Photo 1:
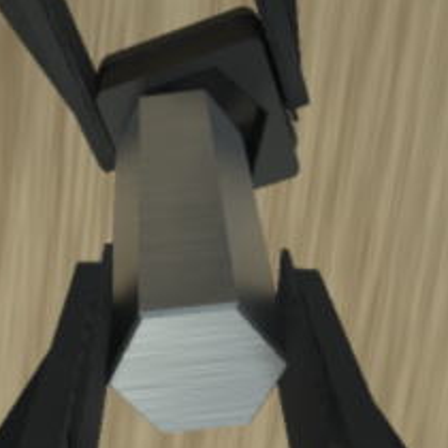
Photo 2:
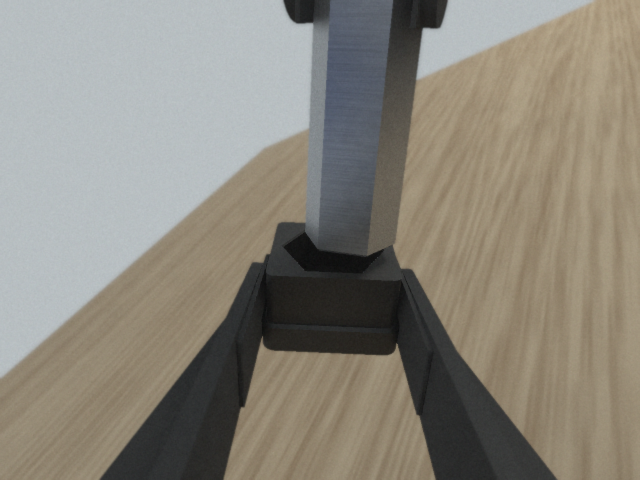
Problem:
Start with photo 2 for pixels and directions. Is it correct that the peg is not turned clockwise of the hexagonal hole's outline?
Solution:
No

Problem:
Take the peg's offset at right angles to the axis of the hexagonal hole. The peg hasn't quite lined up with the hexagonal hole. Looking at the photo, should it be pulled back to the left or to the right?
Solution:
It should be pulled back to the left.

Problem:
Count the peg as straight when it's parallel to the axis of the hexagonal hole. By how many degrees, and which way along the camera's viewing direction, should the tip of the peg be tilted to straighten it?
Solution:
7.1° away from the camera

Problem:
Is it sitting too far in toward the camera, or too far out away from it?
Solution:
Too far in toward the camera

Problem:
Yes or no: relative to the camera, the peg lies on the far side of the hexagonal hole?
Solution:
No

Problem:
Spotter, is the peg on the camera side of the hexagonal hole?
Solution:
Yes
